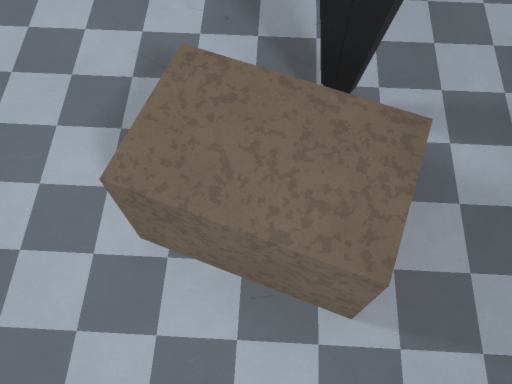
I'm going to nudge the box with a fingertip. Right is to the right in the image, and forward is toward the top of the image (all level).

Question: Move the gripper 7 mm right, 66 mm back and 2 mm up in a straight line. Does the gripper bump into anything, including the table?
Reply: Yes.
